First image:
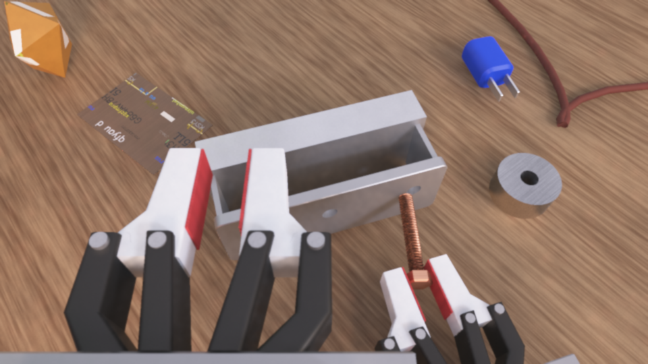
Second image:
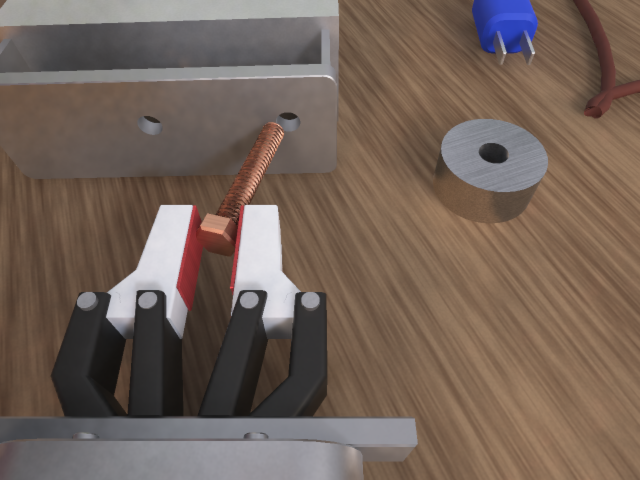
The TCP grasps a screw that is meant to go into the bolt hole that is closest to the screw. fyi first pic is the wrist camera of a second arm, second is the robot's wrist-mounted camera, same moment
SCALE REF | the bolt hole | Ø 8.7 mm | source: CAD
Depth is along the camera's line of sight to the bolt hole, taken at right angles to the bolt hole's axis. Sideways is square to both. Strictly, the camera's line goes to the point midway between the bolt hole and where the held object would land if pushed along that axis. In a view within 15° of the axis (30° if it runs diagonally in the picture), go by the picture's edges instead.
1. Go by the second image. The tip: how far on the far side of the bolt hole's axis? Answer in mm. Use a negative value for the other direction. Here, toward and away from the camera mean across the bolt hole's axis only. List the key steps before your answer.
The second image: tip at (274, 130), bolt hole at (288, 122)
The first image: tip at (405, 196), bolt hole at (413, 190)
Let g be the gap along the axis, d the offset away from the second image's camera, and s the offset to the right in the second image
s ≈ -4.7 mm
In the second image it looks 3.3 mm out along the axis: 0.65 g + 0.76 d + 0.02 s = 3.3
In the first image it looks 1.2 mm out along the axis: 0.9 g + 0.37 d + 0.22 s = 1.2
Solving: g = 1.0 mm, d = 3.6 mm
So: 3.6
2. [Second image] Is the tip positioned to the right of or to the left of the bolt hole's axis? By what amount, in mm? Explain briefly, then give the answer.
Tip at (274, 130), bolt hole at (288, 122)
Gap along the axis ≈ 1.1 mm
Pushed straight in, it lands at (274, 128)
Its miss has a component of 13.3 px to the left
Scale that way ≈ 2.8 px/mm
Offset = 13.3 / 2.8 = 4.8 mm
So: Left, 4.8 mm
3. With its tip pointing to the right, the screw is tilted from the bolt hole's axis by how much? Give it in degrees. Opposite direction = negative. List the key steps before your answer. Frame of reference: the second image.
Tip at (274, 130)
50 mm back along its center line: (219, 236)
If it were straight, that would be at (264, 244)
The difference has a component of 46.2 px to the left
At about 3.42 px/mm, that's 46.2 / 3.42 = 13.5 mm
Its tail end leans asin(13.5 / 50) = 16° that way, so its tip points to the right
So: 16
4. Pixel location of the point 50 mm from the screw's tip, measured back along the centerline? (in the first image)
(418, 280)
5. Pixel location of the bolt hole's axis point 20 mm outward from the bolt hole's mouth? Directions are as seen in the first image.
(428, 220)
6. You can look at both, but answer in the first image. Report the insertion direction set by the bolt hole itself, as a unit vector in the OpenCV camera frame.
[-0.29, -0.81, 0.51]
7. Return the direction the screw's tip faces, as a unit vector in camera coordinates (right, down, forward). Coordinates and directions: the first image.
[-0.02, -0.82, 0.57]
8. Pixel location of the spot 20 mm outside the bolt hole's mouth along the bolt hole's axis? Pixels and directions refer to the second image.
(285, 162)
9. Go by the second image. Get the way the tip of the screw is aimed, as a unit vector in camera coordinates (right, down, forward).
[0.27, -0.77, 0.58]
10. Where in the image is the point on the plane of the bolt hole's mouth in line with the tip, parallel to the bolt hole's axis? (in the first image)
(404, 195)
